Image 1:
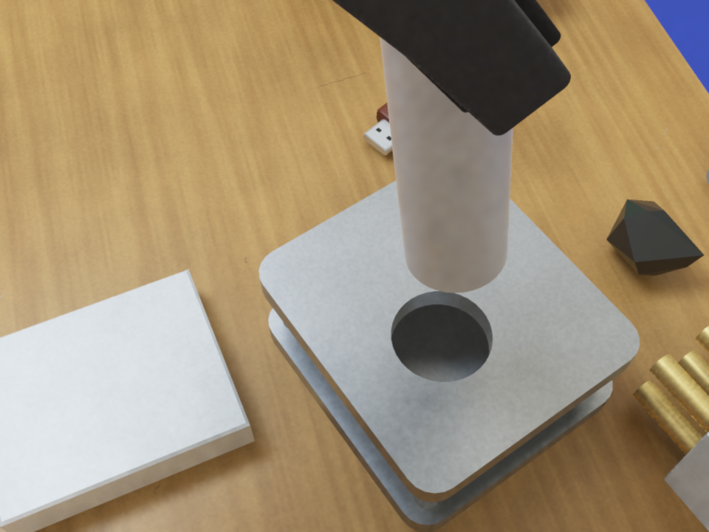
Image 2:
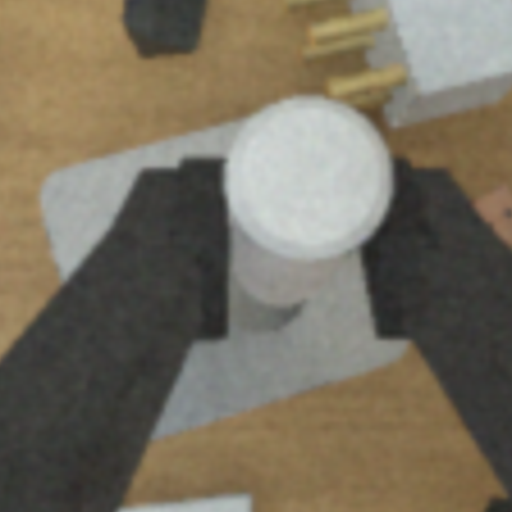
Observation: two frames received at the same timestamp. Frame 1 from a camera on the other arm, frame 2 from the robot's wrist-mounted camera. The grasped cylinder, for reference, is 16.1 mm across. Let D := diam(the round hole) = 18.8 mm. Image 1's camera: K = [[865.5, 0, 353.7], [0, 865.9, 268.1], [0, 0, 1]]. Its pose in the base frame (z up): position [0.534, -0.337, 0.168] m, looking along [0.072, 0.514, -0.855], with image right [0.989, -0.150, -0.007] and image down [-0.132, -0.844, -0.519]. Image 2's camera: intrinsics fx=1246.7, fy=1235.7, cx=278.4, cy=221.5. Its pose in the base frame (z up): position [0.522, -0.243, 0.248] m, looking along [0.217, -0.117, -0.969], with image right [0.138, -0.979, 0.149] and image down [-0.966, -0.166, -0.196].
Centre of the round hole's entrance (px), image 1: (441, 335)
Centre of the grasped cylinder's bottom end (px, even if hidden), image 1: (455, 256)
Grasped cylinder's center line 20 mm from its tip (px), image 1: (452, 169)
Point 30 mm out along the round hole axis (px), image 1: (457, 247)
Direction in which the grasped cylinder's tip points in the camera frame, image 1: [0.11, 0.59, 0.80]
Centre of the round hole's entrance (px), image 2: (259, 282)
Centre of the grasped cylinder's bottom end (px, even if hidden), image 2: (282, 256)
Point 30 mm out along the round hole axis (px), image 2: (285, 254)
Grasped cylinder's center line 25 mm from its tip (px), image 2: (287, 239)
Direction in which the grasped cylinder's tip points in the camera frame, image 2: [-0.03, 0.12, 0.99]
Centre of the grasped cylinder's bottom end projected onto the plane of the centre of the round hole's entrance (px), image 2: (259, 281)
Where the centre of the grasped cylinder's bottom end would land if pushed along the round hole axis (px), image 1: (441, 334)

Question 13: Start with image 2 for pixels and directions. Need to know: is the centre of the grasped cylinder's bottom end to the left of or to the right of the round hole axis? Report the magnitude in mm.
0.1 mm left

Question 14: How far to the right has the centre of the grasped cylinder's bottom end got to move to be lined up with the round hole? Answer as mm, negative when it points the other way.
0.1

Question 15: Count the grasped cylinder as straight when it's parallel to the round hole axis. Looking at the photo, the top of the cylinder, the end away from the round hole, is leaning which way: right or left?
left

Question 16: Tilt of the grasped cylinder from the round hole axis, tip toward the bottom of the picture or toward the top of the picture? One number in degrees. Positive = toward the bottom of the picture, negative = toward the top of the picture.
-4

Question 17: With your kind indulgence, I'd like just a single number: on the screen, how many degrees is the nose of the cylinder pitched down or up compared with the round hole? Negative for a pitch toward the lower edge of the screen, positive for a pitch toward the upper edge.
+4°
